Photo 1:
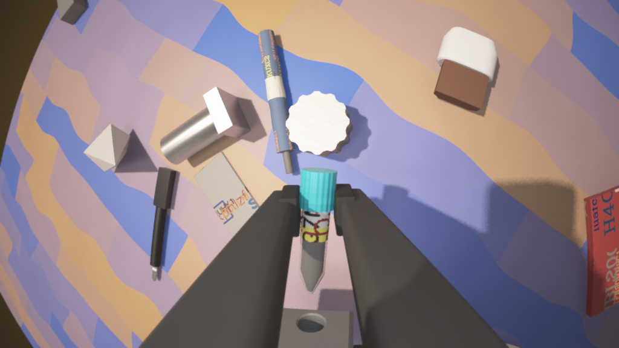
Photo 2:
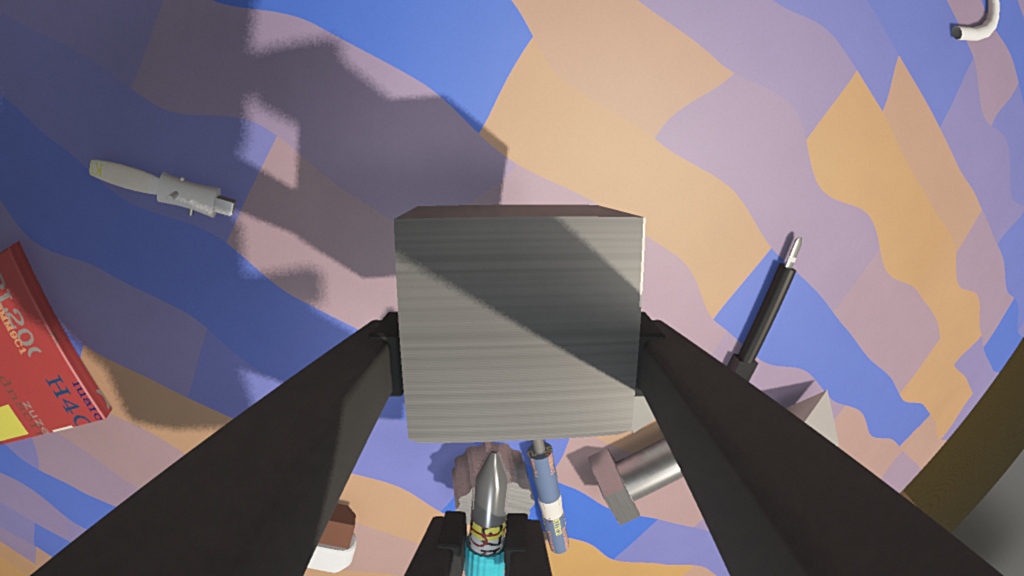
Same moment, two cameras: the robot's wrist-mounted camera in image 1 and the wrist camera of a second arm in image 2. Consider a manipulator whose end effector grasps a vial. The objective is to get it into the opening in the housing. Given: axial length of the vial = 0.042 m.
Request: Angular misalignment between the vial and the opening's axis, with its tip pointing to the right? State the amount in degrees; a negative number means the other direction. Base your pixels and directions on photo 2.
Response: 5
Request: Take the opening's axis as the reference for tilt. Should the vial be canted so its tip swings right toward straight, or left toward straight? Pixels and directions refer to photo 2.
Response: Left
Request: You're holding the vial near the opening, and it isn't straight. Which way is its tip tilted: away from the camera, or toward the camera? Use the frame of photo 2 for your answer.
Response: toward
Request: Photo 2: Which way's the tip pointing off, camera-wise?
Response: Toward the camera.
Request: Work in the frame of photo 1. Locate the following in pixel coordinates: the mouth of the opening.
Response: (311, 322)
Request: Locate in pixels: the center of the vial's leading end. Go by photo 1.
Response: (310, 292)
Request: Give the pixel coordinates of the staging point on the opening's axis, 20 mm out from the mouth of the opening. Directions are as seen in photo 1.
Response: (309, 277)
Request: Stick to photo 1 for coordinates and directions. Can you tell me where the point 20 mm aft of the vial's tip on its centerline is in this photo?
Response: (314, 238)
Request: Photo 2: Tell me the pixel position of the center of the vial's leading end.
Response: (494, 450)
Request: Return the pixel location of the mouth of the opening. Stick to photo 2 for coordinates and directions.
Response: (493, 391)
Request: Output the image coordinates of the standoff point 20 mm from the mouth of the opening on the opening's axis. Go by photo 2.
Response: (494, 470)
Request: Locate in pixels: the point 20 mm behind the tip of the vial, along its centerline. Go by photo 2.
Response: (488, 514)
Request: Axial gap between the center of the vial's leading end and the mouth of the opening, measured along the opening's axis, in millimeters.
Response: 14 mm
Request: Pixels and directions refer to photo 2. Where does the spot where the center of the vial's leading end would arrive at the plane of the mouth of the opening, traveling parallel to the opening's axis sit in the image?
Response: (492, 392)
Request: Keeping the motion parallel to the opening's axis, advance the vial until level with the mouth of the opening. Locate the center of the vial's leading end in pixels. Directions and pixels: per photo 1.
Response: (311, 323)
